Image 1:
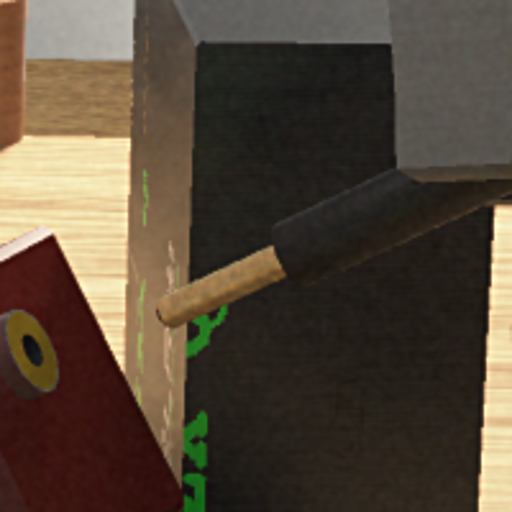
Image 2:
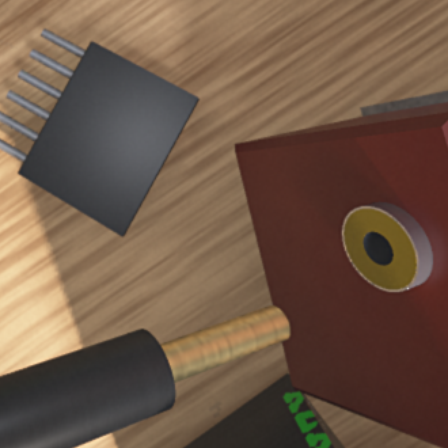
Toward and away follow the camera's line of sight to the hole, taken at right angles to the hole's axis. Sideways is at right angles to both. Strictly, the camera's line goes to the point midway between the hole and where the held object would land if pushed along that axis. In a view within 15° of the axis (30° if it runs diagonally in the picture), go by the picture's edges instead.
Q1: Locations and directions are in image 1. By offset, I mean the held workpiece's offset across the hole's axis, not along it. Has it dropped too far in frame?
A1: Yes

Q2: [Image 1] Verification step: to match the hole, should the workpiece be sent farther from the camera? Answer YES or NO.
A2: NO

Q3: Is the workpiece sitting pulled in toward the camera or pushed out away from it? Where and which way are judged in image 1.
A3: Pushed out away from the camera, 5.5 mm.
